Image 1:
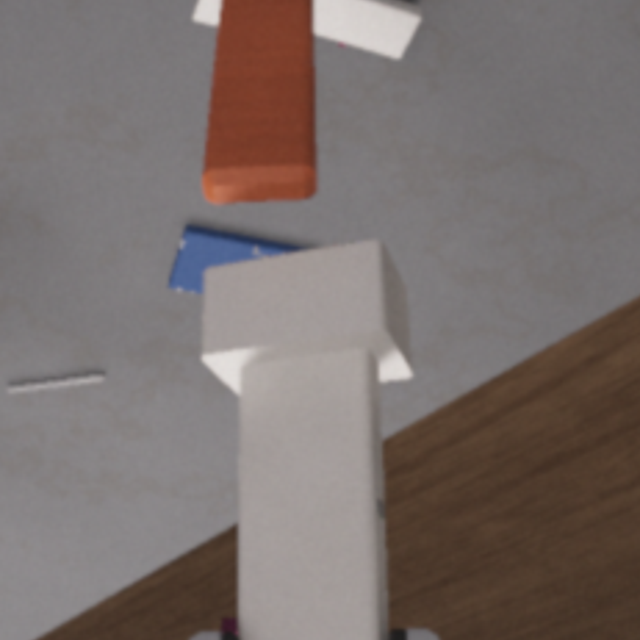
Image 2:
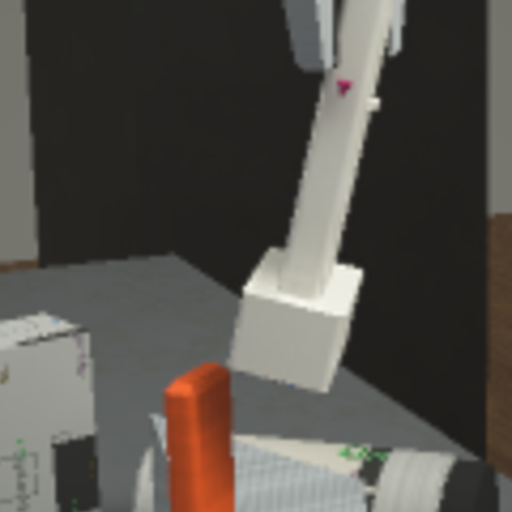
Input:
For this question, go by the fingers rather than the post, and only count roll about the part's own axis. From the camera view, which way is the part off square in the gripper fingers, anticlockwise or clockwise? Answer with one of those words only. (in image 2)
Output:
anticlockwise
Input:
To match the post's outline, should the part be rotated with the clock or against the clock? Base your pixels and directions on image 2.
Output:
with
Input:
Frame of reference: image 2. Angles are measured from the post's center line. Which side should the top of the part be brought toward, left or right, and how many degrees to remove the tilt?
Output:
Left, 13.0°
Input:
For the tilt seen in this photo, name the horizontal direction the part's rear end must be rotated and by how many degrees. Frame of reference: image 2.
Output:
Left, 13.0°
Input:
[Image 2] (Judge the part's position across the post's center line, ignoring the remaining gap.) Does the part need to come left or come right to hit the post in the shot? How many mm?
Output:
Left, 13.7 mm
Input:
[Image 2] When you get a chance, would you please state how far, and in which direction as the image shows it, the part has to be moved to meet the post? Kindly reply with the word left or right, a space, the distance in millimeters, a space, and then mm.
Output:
left 13.7 mm
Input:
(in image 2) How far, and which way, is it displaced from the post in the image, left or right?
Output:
13.7 mm right
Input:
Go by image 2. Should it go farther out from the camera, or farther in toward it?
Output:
Farther out from the camera, 1.0 mm.
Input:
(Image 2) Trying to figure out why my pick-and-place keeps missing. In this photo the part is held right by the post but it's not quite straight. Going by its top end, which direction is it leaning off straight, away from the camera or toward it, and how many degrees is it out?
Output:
Toward the camera, 6.9°
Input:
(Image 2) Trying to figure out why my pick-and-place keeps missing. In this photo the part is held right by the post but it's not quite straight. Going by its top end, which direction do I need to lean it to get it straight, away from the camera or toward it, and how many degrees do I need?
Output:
Away from the camera, 6.9°
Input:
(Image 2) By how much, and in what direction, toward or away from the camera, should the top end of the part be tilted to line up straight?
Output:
6.9° away from the camera
